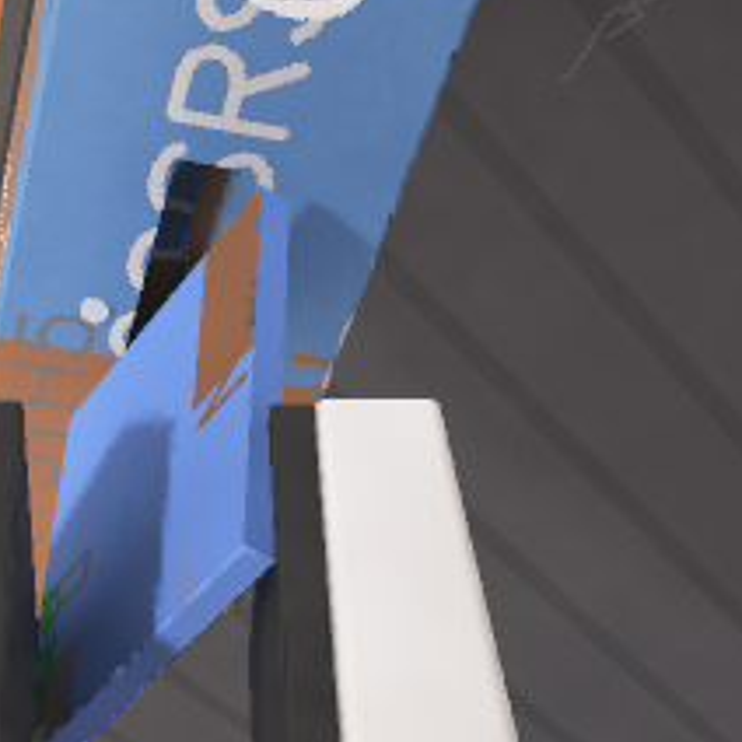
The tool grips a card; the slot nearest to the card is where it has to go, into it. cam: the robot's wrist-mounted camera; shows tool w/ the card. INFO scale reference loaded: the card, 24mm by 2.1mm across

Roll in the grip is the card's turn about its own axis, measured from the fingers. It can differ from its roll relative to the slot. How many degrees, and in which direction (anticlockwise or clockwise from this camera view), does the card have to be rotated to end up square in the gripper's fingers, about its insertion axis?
32°, anticlockwise
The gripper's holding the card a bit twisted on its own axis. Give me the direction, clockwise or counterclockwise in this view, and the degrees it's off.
Clockwise, 32°
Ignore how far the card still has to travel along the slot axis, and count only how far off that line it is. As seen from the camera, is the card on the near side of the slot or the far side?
near
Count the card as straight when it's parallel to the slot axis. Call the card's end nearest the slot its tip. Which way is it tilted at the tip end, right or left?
right
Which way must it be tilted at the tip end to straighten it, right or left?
left
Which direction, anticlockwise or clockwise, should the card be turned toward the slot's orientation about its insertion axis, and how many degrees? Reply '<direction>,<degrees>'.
anticlockwise,20
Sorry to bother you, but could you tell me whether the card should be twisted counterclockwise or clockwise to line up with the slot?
Counterclockwise
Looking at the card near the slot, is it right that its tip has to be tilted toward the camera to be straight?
Yes
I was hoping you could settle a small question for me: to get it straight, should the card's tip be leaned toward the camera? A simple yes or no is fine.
Yes
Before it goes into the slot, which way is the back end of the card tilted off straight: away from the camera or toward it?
The back end is tilted 2° toward the camera.
